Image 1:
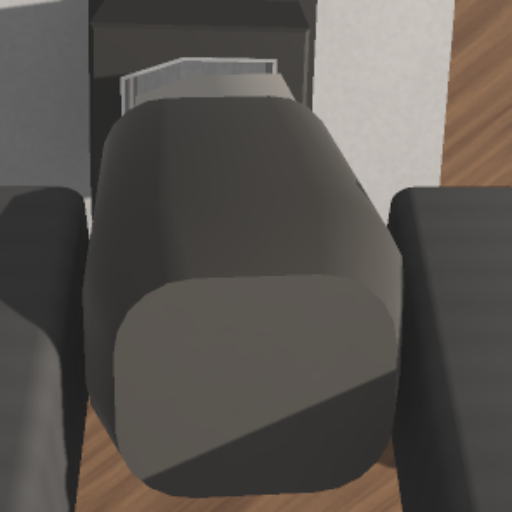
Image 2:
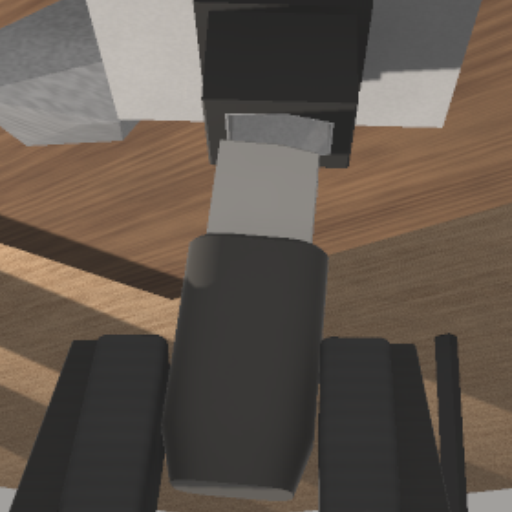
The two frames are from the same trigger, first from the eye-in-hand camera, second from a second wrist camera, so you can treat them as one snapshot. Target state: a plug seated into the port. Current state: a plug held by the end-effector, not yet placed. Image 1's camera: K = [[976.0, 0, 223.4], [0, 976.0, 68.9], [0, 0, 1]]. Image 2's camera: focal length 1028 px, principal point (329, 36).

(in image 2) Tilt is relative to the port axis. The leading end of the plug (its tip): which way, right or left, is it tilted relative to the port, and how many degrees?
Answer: Right, 4.2°
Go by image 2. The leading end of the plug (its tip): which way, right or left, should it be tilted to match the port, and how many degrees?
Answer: Left, 4.2°
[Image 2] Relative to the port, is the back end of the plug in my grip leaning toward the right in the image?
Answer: No
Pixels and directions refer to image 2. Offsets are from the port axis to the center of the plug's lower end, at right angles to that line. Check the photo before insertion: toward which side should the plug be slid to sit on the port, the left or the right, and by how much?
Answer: The right, 1.1 mm
